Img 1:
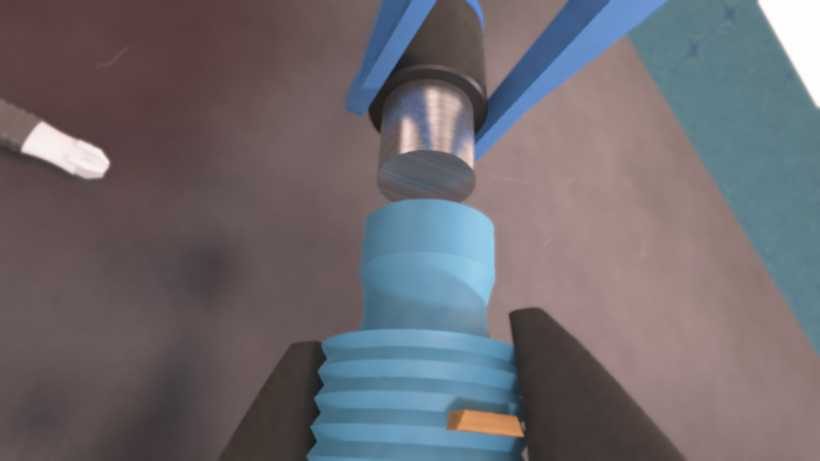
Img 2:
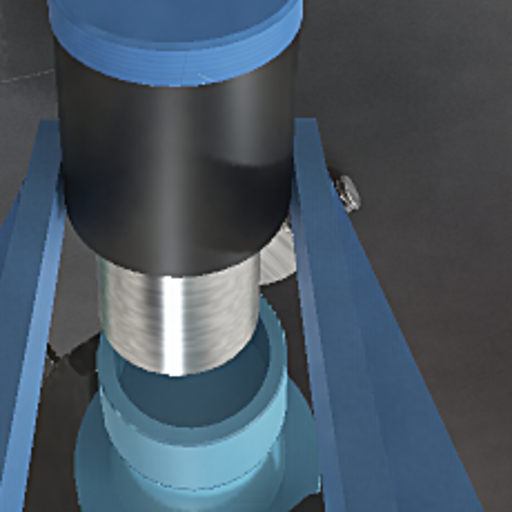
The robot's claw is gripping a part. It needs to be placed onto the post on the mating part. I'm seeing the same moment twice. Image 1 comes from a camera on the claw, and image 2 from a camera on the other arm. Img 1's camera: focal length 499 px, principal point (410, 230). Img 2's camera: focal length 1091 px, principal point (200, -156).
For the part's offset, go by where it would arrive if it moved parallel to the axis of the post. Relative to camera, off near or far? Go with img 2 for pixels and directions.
Far

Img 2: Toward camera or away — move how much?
1 mm toward the camera.
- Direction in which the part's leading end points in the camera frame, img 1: [0.06, -0.90, 0.43]
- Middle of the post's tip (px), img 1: (426, 182)
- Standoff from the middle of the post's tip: 10 mm
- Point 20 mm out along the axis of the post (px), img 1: (424, 267)
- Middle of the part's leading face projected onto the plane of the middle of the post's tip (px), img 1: (429, 188)
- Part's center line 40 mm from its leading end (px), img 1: (418, 444)
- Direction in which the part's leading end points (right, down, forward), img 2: [-0.03, -0.84, -0.54]

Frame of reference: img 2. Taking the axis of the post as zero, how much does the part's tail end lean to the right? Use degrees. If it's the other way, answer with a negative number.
2

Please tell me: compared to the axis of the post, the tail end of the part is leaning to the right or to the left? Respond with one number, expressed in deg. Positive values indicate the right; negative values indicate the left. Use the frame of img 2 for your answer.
2

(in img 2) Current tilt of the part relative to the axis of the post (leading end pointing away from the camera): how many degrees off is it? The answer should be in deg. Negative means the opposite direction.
-6

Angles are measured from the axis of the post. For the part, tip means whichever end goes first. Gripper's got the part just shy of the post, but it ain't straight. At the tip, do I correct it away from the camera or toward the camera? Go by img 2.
Away
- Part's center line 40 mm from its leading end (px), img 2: (200, 501)
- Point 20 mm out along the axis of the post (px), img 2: (180, 406)

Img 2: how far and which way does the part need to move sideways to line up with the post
2 mm left

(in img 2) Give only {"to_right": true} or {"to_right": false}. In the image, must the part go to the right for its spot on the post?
{"to_right": false}
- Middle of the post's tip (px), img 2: (179, 304)
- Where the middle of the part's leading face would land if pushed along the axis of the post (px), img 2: (191, 296)
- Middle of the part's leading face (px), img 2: (191, 350)
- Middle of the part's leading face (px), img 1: (428, 229)

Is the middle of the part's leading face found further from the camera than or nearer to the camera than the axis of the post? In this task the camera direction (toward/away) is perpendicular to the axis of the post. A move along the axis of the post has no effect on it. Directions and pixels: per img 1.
Further

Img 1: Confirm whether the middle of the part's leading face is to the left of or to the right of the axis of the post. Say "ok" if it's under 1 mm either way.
ok

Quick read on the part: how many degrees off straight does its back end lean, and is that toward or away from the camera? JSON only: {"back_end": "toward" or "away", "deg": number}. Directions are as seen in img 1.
{"back_end": "away", "deg": 6}

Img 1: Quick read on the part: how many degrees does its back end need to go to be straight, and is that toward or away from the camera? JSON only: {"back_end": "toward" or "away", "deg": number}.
{"back_end": "toward", "deg": 6}

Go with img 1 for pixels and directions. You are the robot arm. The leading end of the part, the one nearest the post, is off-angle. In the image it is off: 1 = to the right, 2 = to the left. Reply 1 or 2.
1

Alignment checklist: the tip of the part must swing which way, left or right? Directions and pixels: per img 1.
left
